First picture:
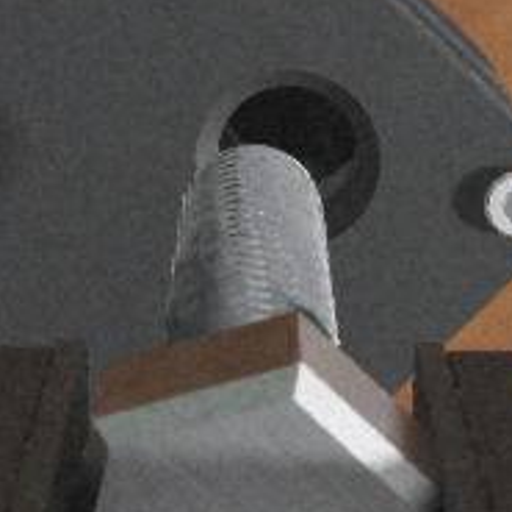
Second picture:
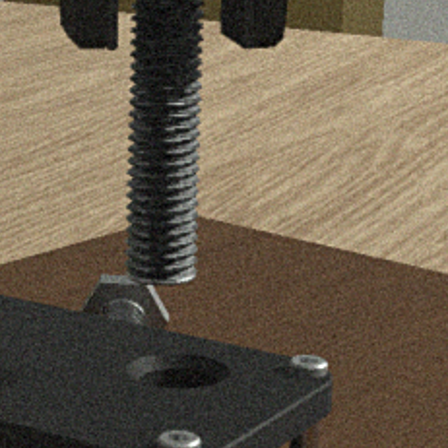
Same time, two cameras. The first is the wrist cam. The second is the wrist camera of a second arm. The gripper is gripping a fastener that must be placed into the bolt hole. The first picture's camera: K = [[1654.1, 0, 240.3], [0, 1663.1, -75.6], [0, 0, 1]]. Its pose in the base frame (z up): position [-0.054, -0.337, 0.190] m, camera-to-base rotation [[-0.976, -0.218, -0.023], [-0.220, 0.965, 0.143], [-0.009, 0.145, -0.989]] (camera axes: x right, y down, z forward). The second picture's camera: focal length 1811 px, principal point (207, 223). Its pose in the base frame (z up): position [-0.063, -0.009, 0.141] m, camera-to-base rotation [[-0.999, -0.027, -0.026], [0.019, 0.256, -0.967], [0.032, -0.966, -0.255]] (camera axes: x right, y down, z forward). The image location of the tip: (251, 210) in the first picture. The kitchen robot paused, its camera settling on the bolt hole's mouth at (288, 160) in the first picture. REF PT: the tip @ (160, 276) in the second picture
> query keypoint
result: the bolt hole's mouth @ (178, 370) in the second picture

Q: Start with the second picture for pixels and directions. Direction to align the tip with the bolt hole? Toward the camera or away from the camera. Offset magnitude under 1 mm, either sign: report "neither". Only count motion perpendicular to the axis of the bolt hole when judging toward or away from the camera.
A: neither

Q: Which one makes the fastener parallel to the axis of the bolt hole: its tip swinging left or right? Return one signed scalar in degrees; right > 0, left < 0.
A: 0
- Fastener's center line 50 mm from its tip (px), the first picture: (249, 503)
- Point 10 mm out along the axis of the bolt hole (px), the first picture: (290, 193)
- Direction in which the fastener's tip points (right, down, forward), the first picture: [0.01, -0.14, 0.99]
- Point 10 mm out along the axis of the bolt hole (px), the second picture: (180, 313)
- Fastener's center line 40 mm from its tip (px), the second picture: (166, 34)
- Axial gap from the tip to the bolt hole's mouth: 16.3 mm
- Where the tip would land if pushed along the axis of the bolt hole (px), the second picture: (157, 370)
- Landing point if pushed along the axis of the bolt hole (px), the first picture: (252, 155)

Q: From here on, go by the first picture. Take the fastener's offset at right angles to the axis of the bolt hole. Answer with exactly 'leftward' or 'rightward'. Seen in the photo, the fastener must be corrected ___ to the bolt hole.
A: rightward

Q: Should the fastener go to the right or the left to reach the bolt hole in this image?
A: The right
